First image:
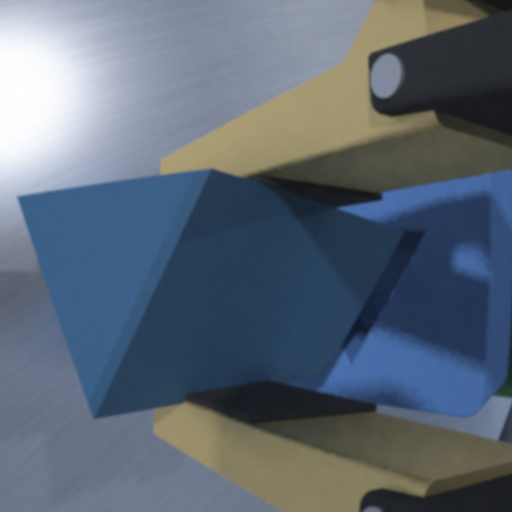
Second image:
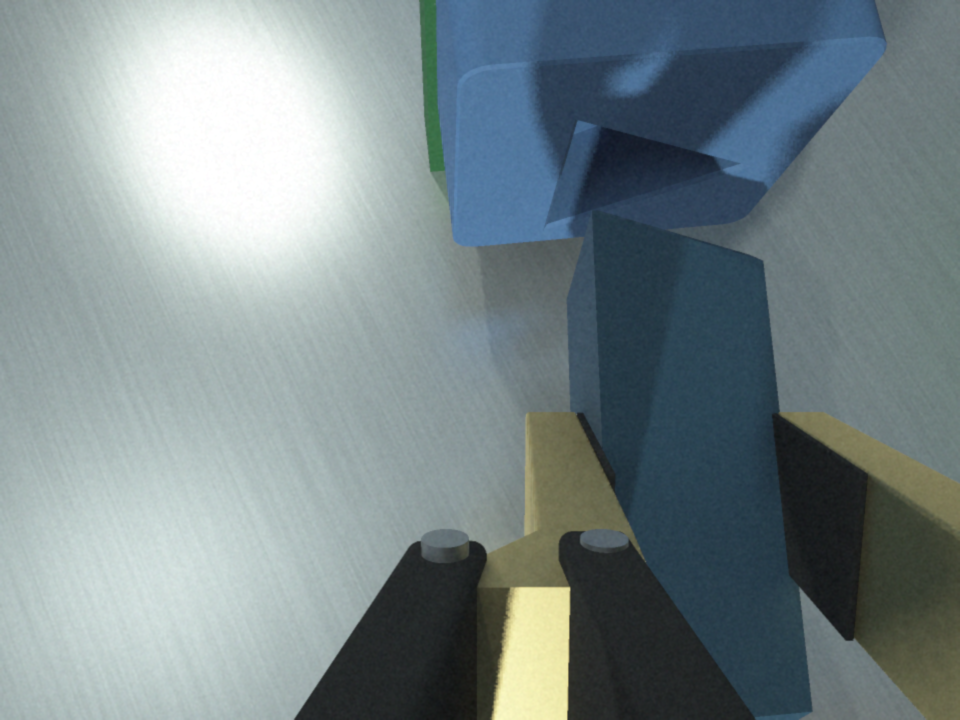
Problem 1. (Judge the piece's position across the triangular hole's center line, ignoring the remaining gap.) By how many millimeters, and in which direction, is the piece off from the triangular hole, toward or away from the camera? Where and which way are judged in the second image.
1.3 mm toward the camera
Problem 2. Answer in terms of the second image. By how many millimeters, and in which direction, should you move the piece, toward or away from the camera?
1.3 mm away from the camera
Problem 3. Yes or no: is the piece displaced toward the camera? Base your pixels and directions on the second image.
Yes
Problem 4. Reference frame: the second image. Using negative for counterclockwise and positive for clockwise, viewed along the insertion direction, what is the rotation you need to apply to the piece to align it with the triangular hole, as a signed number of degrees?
+2°
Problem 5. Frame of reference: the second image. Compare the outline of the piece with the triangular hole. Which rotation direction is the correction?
Clockwise
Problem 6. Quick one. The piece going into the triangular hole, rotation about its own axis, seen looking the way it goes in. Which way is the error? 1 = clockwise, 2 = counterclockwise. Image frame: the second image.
2
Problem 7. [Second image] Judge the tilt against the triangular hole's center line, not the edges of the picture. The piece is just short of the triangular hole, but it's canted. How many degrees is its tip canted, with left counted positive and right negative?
-6°
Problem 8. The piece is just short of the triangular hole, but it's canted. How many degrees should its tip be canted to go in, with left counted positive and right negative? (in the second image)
+6°
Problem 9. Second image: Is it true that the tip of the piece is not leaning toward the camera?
Yes
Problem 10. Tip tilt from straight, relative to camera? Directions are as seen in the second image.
4° away from the camera.
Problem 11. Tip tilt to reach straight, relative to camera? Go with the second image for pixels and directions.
4° toward the camera.
